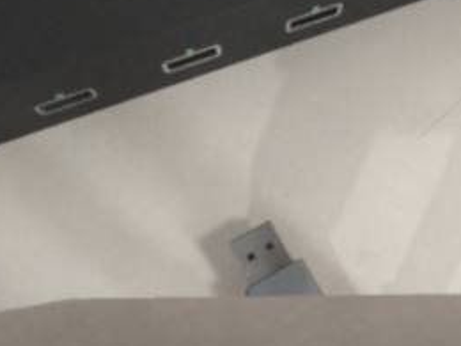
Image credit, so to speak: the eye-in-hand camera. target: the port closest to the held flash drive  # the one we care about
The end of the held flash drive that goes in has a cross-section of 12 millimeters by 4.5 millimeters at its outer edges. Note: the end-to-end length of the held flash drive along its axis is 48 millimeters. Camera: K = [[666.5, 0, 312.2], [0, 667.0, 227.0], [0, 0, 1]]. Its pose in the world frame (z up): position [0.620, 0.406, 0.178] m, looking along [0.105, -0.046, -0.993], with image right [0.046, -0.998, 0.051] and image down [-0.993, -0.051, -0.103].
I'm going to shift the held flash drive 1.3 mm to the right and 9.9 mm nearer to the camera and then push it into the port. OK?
No. Tilt the held flash drive's rear end 9.6 degrees to the left and 3.3 degrees nearer to the camera, pivoting on its tip. Roll it 5.3 degrees clockwise, as seen from its rear end. Then make that move, and guide it straight in.

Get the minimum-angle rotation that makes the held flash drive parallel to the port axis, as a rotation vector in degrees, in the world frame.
[-1, 3, -10]

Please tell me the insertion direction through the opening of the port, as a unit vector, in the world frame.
[0.92, 0.39, 0.00]

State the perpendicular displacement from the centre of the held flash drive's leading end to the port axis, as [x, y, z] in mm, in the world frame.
[0.5, -1.2, 9.9]

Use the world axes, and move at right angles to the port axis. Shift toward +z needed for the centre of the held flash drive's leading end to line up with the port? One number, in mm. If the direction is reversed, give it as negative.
9.9
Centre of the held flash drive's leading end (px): (249, 231)
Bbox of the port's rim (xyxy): [165, 46, 217, 70]
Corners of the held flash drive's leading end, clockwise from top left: (227, 243), (269, 219), (271, 219), (230, 243)
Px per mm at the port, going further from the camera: 1.6
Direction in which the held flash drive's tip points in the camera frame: [-0.50, -0.87, 0.01]

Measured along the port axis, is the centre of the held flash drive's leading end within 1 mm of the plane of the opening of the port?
No
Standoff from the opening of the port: 43.0 mm
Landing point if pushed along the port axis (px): (192, 74)
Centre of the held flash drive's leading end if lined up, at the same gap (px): (253, 225)
